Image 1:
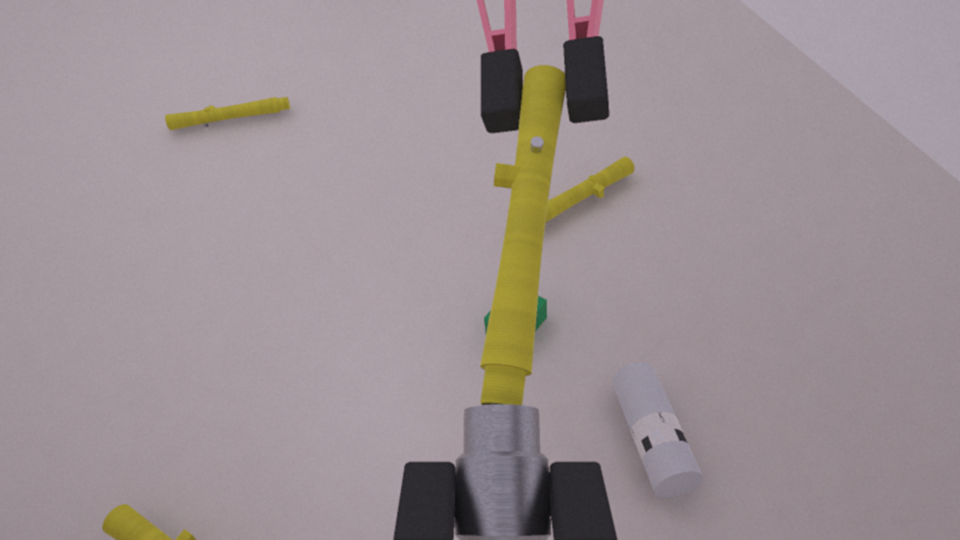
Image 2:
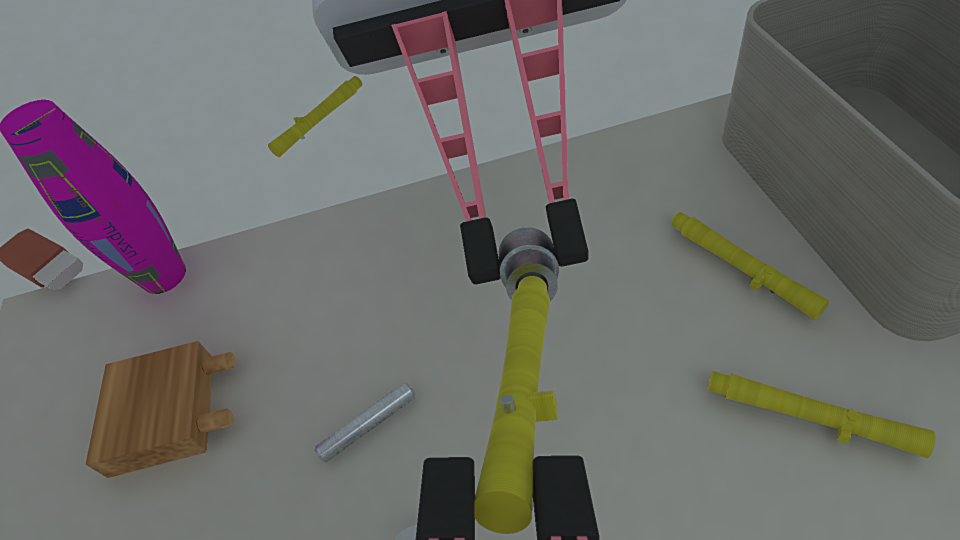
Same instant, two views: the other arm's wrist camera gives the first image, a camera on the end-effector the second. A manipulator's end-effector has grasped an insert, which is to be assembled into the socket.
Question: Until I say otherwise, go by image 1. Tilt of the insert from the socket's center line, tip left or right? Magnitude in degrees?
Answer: left, 9 degrees
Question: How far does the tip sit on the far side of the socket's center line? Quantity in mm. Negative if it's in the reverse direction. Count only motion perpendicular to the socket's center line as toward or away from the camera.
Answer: 0
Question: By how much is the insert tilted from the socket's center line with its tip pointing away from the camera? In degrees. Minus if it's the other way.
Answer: 0
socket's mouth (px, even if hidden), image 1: (501, 410)
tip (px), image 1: (500, 406)
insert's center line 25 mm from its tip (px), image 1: (516, 291)
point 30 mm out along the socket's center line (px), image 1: (499, 272)
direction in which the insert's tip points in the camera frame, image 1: [-0.15, 0.92, -0.36]
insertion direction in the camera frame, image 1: [0.00, 0.93, -0.37]
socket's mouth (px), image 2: (531, 286)
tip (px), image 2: (532, 288)
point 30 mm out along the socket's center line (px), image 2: (541, 343)
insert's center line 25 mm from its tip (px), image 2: (526, 336)
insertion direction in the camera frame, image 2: [-0.01, -0.44, 0.90]
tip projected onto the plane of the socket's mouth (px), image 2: (532, 286)
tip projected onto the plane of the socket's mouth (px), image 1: (500, 410)
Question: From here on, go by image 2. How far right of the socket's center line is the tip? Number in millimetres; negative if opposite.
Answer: 0
